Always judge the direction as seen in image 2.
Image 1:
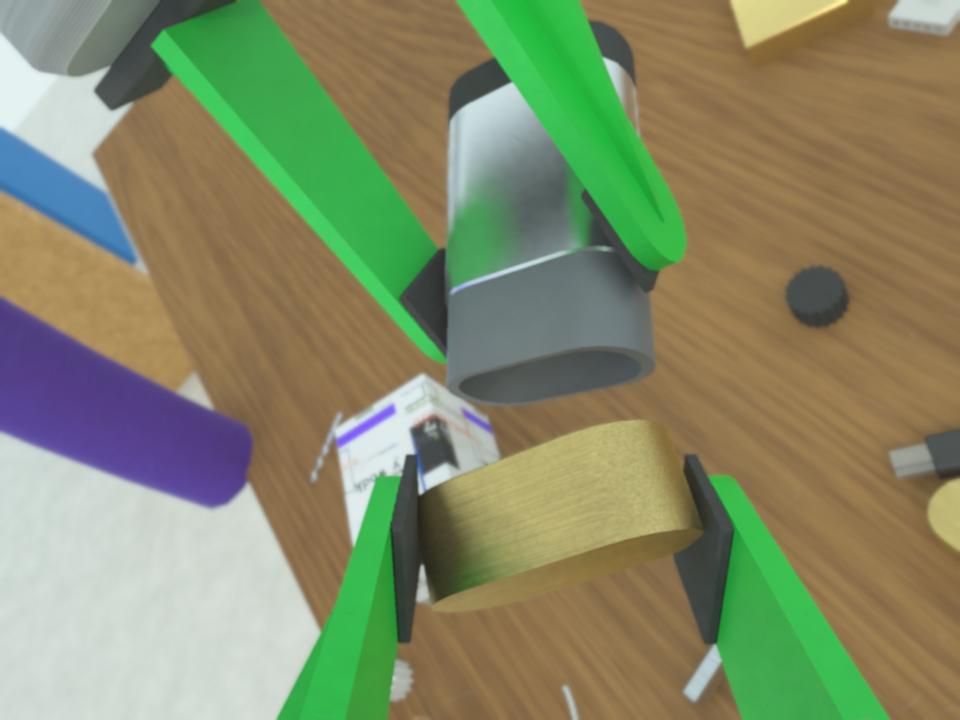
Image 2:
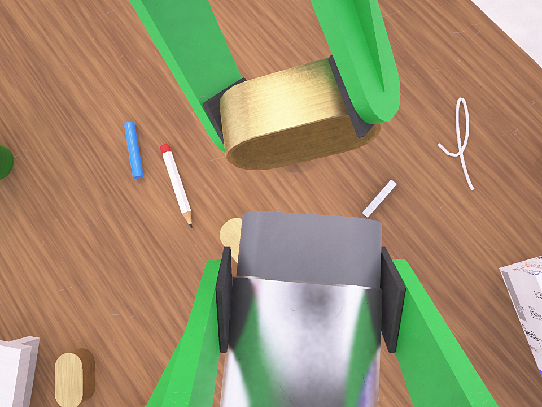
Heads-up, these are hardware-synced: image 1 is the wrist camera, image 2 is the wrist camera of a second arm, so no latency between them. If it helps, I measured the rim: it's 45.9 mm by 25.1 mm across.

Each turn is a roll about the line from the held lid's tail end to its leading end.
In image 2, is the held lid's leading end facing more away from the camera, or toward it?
Toward
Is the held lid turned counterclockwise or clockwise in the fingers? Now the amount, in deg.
27 degrees clockwise
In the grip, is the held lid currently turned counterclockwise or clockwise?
Clockwise
